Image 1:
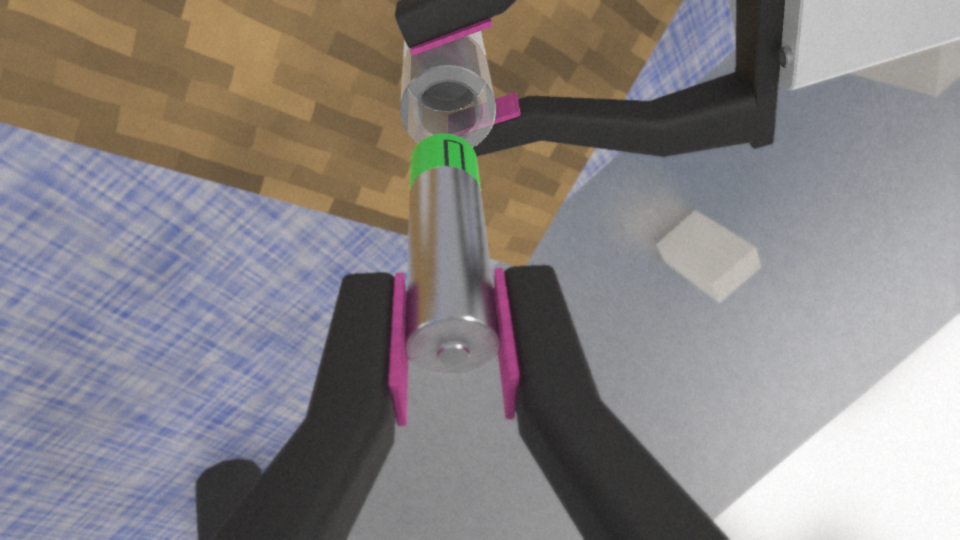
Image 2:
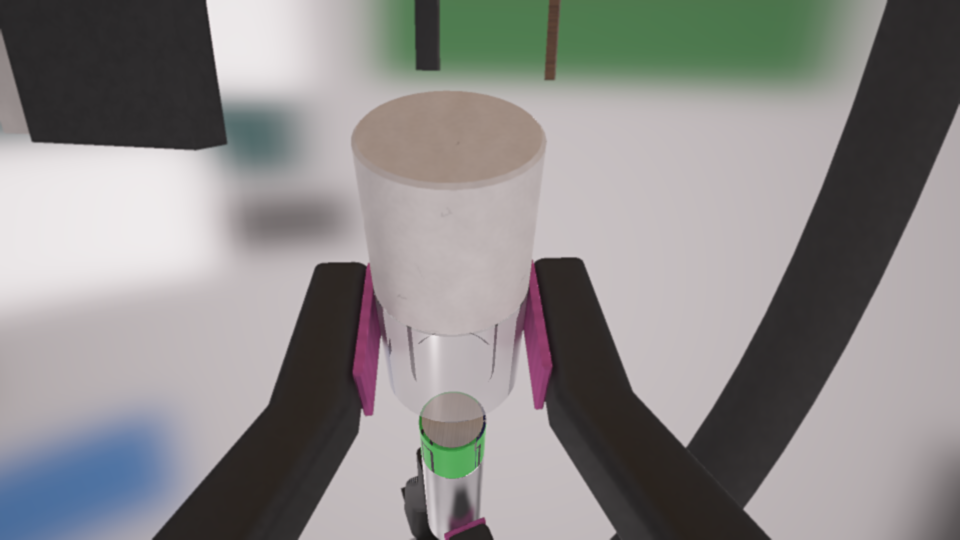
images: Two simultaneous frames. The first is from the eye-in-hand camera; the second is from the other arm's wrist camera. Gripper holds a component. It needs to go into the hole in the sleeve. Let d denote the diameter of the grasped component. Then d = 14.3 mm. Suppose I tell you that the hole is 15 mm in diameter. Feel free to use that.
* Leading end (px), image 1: (443, 162)
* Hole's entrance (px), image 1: (448, 113)
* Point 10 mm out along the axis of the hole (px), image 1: (450, 134)
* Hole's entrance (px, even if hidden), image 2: (452, 365)
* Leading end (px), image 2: (452, 419)
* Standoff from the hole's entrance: 20.7 mm
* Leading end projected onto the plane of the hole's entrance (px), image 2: (451, 358)
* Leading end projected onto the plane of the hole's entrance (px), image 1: (441, 114)
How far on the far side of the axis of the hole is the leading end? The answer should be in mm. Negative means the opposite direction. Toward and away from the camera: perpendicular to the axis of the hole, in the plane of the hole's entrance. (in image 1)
0.4
